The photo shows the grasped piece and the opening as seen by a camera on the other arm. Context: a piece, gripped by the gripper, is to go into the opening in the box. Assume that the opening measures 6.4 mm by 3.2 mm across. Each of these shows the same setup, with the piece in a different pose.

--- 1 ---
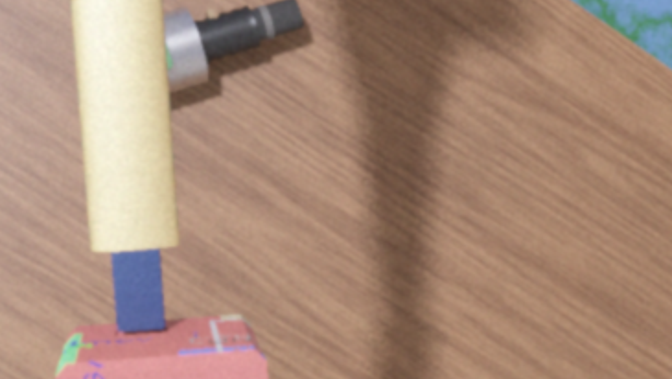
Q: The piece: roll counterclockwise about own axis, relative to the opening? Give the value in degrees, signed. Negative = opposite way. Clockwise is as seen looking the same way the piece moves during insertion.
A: 0
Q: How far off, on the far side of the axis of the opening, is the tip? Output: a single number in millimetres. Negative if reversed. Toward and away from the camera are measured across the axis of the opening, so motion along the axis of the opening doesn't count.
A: 0
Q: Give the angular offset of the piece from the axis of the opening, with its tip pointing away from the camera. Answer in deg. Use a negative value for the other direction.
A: 0
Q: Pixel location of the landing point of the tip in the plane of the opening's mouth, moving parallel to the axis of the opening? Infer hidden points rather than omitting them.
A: (141, 331)
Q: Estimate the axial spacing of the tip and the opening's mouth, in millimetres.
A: 0 mm

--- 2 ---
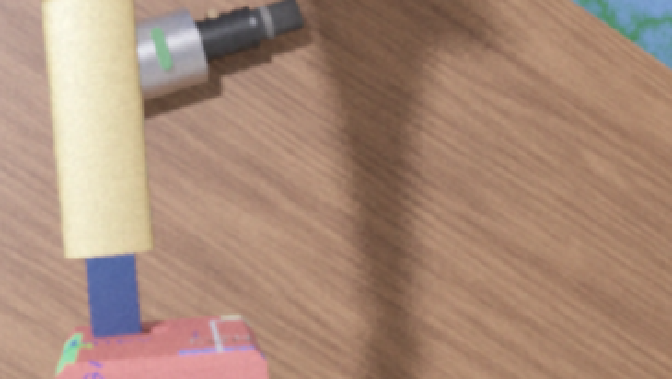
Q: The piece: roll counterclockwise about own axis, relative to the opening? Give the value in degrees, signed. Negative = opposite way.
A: 6
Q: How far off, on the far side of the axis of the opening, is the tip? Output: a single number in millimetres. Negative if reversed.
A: -1
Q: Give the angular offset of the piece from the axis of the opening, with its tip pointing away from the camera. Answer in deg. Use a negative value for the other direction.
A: 1
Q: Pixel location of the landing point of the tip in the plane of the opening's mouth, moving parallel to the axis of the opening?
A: (116, 335)
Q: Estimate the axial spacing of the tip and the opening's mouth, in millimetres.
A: 0 mm

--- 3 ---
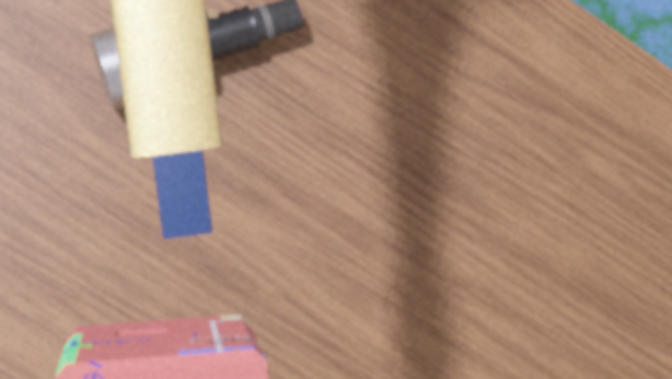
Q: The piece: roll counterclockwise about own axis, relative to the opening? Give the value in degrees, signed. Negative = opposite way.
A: 1
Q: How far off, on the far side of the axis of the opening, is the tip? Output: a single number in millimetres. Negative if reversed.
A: -3
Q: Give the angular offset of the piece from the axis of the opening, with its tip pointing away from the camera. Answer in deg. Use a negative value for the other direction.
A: 0
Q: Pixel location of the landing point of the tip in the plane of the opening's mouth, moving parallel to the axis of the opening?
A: (194, 332)
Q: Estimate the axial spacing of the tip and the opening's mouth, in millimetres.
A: 12 mm

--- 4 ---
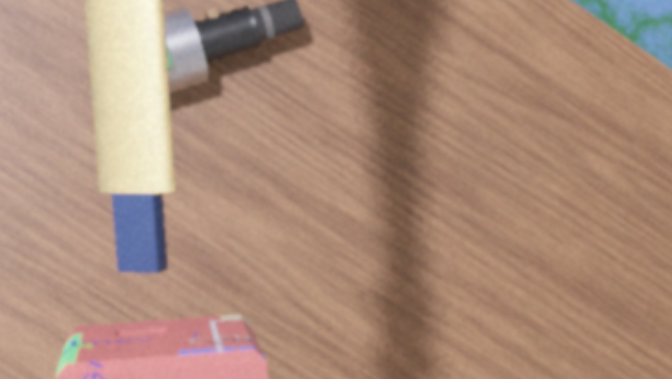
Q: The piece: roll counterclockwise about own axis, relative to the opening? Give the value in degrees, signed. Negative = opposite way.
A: -31
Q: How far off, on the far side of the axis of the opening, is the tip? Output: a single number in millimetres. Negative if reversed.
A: 3
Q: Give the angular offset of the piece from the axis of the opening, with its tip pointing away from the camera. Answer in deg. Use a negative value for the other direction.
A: 2
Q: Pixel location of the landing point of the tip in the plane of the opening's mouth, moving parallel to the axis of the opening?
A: (147, 326)
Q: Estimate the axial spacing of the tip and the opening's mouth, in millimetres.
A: 7 mm

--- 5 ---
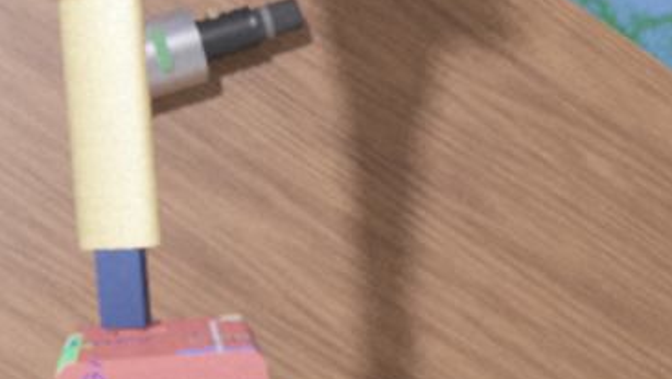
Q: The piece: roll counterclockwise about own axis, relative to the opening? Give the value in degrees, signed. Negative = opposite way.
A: -21
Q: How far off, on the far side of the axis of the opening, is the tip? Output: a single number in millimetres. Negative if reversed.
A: 2
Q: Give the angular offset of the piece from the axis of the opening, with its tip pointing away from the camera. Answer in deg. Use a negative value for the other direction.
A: -2
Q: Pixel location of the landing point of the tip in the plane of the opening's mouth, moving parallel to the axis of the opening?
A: (126, 329)
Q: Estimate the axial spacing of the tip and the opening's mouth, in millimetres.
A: 0 mm

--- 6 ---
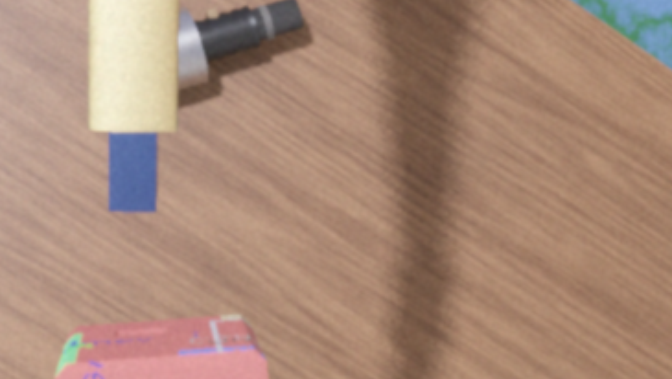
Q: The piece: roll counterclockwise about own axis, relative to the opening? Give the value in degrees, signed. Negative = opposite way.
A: 0
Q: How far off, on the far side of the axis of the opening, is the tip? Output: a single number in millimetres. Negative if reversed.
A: 4
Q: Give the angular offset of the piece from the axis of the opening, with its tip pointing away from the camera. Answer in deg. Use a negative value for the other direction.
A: 5
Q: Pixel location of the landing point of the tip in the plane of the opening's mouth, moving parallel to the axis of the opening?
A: (141, 325)
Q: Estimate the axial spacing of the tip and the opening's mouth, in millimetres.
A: 14 mm

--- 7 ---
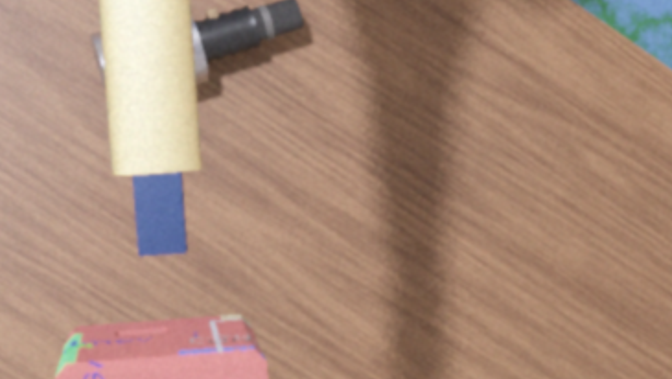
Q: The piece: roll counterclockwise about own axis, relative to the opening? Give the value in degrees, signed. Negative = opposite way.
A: -3
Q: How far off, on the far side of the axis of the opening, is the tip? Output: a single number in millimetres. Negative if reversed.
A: 0
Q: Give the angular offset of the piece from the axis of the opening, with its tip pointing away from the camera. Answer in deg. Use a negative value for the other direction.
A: 0
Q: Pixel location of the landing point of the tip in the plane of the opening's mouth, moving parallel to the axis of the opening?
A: (168, 329)
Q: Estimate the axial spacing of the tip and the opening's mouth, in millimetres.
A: 9 mm

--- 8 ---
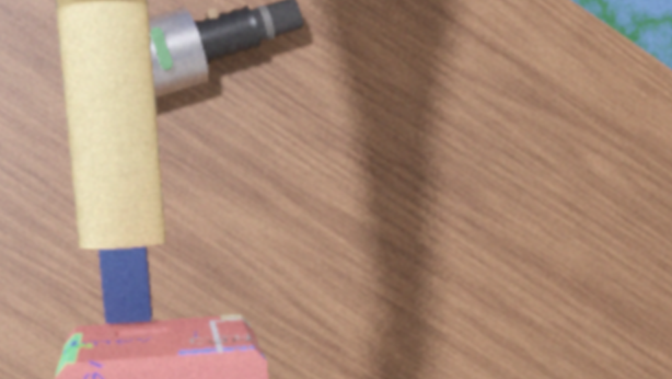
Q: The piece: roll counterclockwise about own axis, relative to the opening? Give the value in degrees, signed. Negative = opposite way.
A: -4
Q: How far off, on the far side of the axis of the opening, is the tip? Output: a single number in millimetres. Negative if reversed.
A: 6
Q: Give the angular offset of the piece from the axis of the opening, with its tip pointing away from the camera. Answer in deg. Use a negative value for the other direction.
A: 9
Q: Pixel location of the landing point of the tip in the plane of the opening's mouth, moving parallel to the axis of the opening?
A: (129, 324)
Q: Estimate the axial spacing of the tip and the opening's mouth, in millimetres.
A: 1 mm
